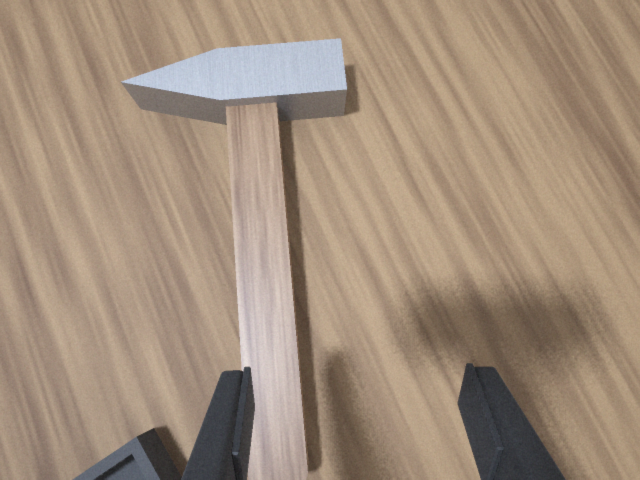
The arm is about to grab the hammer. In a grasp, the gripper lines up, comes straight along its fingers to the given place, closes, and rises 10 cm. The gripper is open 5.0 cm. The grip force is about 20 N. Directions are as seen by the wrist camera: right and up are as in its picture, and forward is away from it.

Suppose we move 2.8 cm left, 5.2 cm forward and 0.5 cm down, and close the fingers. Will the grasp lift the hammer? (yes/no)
no
